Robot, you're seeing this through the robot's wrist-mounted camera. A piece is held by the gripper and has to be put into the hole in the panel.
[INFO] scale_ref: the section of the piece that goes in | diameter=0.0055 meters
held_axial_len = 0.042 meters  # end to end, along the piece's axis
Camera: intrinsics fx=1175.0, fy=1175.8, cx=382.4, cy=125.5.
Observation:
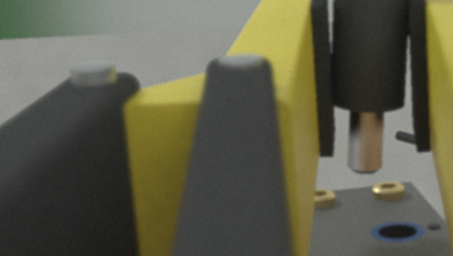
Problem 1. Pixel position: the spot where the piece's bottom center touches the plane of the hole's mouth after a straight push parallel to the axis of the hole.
(366, 227)
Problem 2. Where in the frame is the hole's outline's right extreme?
(417, 231)
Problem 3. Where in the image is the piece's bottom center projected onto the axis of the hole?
(396, 174)
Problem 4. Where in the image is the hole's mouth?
(397, 231)
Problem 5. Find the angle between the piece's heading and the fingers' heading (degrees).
90°
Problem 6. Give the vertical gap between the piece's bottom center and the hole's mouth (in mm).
9.5 mm
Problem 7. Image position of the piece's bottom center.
(364, 170)
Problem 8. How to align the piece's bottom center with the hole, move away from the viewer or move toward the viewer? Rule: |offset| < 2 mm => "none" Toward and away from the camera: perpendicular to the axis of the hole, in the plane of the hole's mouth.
toward
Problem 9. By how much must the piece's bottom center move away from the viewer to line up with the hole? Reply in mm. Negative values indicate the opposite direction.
-2.4
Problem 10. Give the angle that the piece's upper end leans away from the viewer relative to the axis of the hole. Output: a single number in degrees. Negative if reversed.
0
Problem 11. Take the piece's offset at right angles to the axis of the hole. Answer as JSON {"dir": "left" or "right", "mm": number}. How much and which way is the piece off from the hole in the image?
{"dir": "left", "mm": 4.9}
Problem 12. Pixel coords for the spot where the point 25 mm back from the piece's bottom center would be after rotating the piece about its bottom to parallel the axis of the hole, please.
(359, 12)
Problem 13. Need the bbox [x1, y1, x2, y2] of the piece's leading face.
[352, 166, 376, 174]
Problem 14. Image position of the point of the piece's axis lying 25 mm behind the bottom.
(371, 12)
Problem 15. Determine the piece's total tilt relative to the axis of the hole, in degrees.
4°
